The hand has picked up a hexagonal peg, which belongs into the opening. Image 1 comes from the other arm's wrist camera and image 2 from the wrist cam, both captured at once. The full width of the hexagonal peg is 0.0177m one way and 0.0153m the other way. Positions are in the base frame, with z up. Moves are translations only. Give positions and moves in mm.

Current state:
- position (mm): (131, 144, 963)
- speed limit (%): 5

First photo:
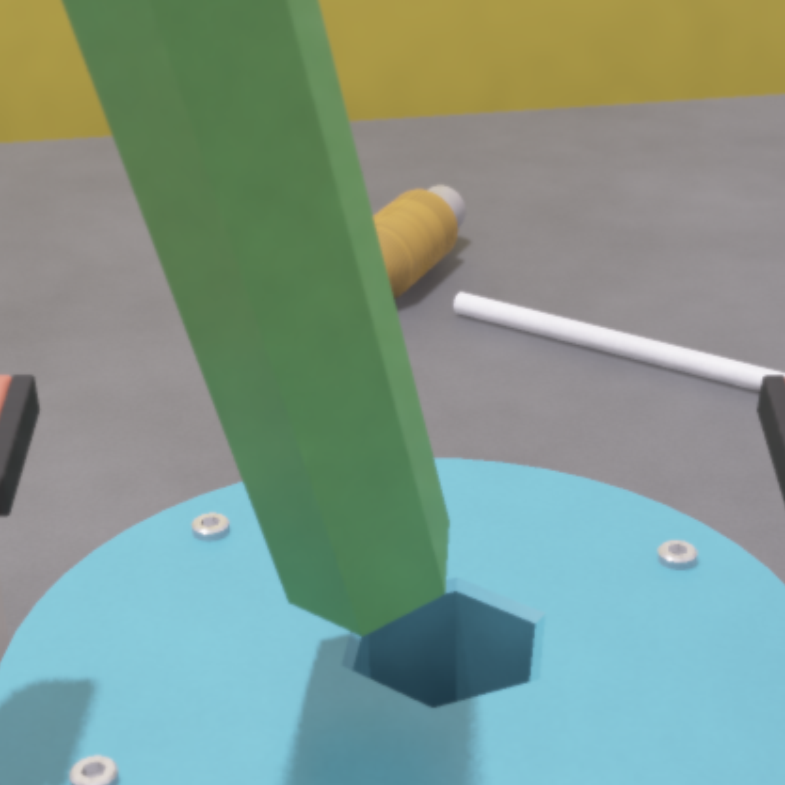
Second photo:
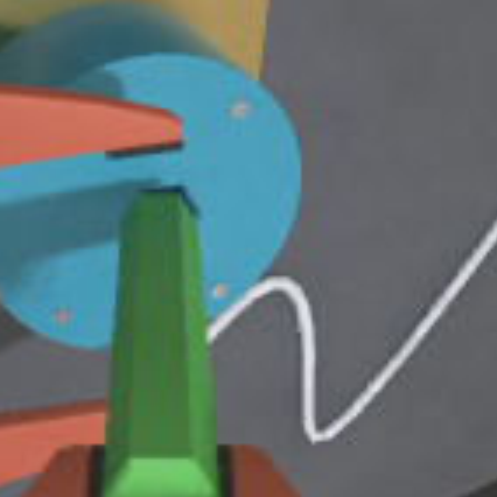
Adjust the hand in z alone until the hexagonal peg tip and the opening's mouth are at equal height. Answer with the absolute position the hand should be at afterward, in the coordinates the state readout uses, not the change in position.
(131, 144, 952)
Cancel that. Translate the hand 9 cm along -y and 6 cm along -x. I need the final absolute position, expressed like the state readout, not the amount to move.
(71, 54, 963)
